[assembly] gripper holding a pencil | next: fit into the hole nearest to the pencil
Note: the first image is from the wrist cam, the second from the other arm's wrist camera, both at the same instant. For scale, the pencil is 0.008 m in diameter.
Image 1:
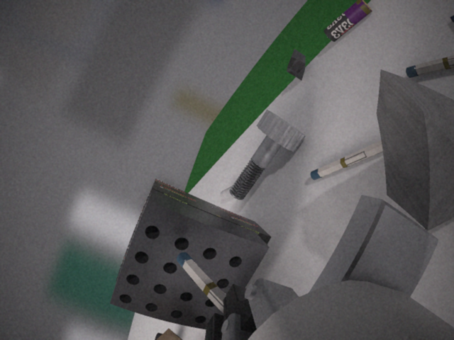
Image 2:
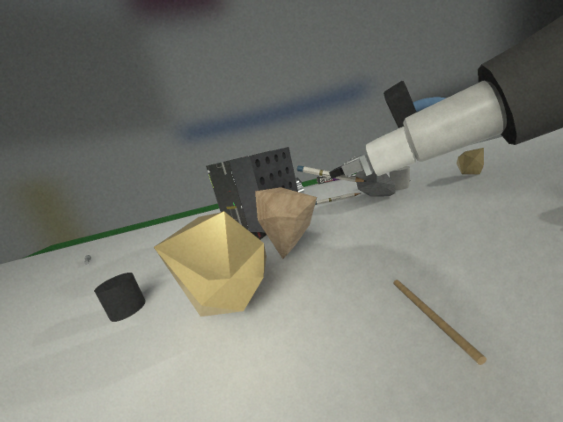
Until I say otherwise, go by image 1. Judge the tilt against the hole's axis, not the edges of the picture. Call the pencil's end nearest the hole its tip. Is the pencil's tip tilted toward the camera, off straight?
Yes.

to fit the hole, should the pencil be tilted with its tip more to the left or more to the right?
right

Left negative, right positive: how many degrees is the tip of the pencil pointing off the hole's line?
-20°
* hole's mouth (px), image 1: (181, 243)
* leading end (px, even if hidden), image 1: (182, 256)
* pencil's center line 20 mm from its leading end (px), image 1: (198, 275)
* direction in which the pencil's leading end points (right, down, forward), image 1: [-0.57, -0.18, 0.80]
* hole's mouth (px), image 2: (287, 170)
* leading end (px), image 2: (297, 168)
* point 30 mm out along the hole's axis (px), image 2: (306, 167)
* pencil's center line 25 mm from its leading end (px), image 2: (315, 171)
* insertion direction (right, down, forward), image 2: [-0.84, 0.05, 0.54]
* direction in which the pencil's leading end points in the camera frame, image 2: [-0.91, -0.24, 0.33]
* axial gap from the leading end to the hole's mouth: 0.0172 m
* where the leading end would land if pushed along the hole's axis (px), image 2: (287, 170)
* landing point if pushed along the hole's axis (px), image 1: (180, 244)

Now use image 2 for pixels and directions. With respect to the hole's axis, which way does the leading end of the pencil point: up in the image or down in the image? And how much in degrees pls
19° up
